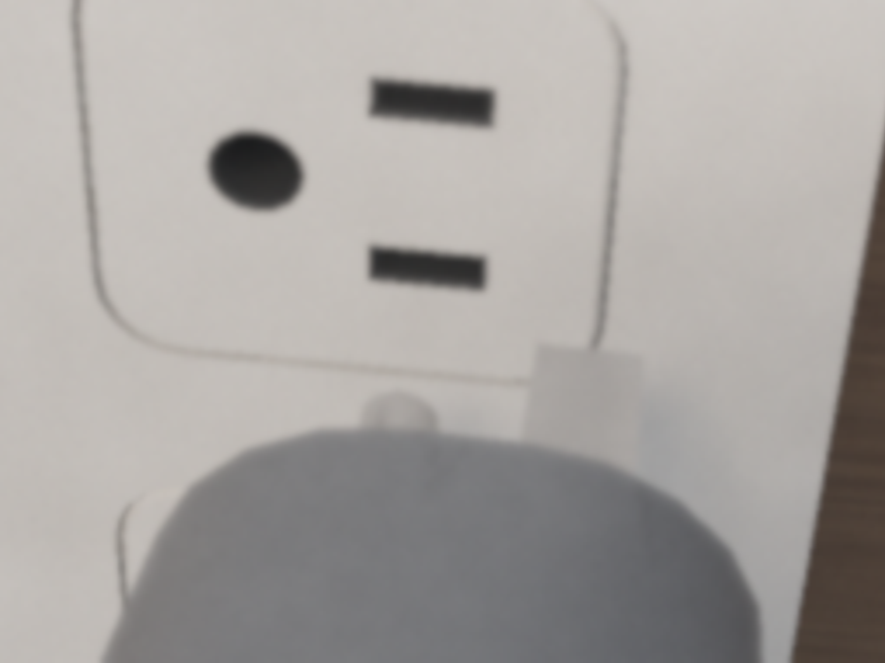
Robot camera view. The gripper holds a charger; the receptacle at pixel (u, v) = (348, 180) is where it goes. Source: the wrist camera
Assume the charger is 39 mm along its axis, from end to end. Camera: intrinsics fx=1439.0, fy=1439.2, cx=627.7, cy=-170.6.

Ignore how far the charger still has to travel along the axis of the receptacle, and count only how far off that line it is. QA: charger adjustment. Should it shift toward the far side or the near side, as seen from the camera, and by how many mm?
Near side, 8.8 mm

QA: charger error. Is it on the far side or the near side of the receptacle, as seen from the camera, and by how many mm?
Far side, 8.8 mm

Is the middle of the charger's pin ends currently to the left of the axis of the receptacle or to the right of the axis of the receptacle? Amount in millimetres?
12.7 mm right

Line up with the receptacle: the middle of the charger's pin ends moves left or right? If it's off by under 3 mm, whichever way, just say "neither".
left
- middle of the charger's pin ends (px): (498, 426)
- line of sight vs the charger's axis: 46 deg
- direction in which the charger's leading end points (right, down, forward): [0.06, -0.38, 0.92]
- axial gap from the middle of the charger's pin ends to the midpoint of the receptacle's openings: 8.0 mm
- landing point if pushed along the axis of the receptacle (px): (514, 331)
